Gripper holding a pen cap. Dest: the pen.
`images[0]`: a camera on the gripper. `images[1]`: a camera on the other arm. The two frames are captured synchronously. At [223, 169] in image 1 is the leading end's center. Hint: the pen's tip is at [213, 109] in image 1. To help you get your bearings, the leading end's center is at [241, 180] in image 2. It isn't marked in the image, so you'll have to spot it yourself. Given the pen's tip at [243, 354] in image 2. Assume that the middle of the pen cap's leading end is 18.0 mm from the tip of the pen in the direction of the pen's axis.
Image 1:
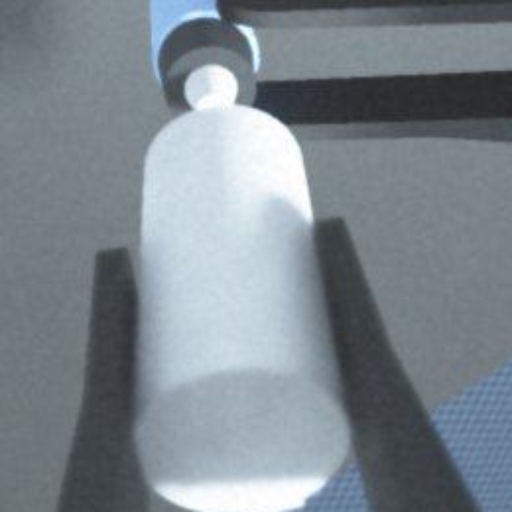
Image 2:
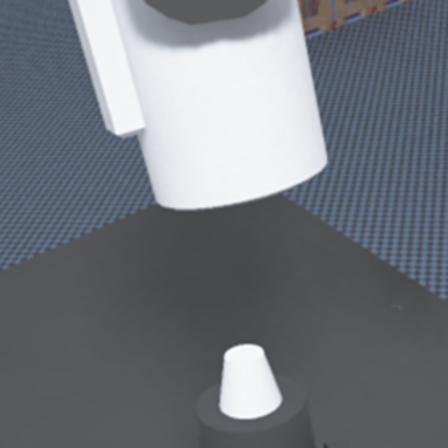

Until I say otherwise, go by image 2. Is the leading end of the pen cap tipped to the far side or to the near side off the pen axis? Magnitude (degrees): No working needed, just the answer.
Near side, 2.3 deg
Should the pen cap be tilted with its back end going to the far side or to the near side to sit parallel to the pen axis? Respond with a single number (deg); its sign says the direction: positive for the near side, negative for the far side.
+2.3
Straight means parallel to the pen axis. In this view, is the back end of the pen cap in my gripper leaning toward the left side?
Yes
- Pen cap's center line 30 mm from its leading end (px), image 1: [237, 392]
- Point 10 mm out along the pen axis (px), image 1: [219, 149]
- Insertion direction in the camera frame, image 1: [-0.10, -0.44, 0.89]
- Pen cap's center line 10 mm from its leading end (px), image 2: [216, 71]
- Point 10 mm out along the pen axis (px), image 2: [231, 264]
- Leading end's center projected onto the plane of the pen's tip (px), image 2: [263, 350]
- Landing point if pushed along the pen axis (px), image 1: [211, 94]
